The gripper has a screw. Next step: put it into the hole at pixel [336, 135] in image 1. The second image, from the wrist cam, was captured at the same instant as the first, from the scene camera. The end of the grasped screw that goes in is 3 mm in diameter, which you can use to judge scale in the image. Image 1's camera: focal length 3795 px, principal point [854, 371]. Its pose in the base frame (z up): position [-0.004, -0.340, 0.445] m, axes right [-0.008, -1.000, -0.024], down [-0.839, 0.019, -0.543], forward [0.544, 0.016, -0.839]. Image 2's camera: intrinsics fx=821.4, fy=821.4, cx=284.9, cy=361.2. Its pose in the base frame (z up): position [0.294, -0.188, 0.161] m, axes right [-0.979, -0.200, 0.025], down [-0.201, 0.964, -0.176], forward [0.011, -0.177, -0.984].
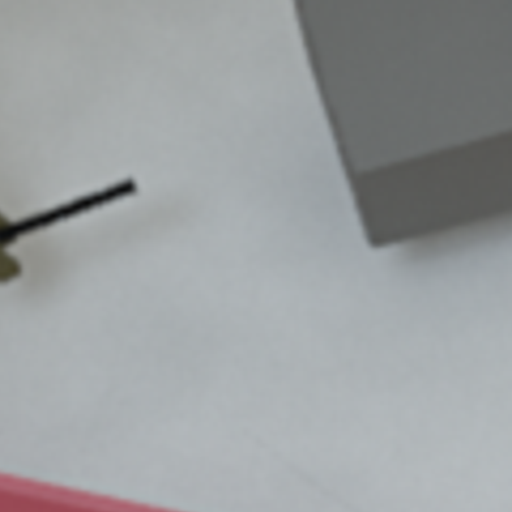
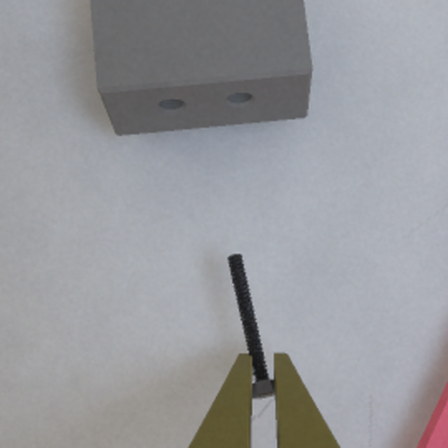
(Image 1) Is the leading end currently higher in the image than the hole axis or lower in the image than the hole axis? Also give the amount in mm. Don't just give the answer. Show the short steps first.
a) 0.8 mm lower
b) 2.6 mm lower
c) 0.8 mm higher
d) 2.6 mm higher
Leading end at [135, 184], hole at [336, 135]
Gap along the axis ≈ 28.6 mm
Pushed straight in, it lands at [332, 130]
Its miss has a component of 5.7 px up in the image
Scale that way ≈ 7.13 px/mm
Offset = 5.7 / 7.13 = 0.8 mm
So: c
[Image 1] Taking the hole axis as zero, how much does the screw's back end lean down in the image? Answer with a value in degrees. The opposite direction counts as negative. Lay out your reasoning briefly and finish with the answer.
Leading end at [135, 184]
10 mm back along its center line: [67, 210]
If it were straight, that would be at [65, 204]
The difference has a component of 6.5 px down in the image
At about 7.18 px/mm, that's 6.5 / 7.18 = 0.9 mm
Its back end leans asin(0.9 / 10) = 5° that way, so its leading end points up in the image
So: 5
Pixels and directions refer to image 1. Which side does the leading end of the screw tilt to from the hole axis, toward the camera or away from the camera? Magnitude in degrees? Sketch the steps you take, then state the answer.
If it were straight, the screw would be seen about 91° from end-on
It's seen about 87° from end-on
Its back end leans 91 - 87 = 4° toward the camera, so its leading end points away from the camera
So: 4° away
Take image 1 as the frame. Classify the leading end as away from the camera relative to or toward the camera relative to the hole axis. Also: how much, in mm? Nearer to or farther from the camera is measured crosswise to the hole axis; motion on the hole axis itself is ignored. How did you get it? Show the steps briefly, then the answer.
Image 1: leading end at [135, 184], hole at [336, 135]
Image 2: leading end at [234, 256], hole at [239, 100]
Let g be the gap along the axis, d the offset away from image 1's camera, and s the offset downward in image 1
s ≈ -0.8 mm
In image 1 it looks 28.8 mm out along the axis: 1.0 g + 0.04 d = 28.8
In image 2 it looks -4.2 mm across the axis (right is positive): -0.63 d + 0.78 s = -4.2
Solving: g = 28.6 mm, d = 5.7 mm
So: 5.7 mm away
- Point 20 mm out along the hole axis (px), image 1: [196, 173]
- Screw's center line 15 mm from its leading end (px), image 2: [251, 333]
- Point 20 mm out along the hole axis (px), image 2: [251, 201]
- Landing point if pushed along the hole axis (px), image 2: [218, 112]
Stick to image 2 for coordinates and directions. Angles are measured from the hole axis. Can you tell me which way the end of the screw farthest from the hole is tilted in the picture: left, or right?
Right
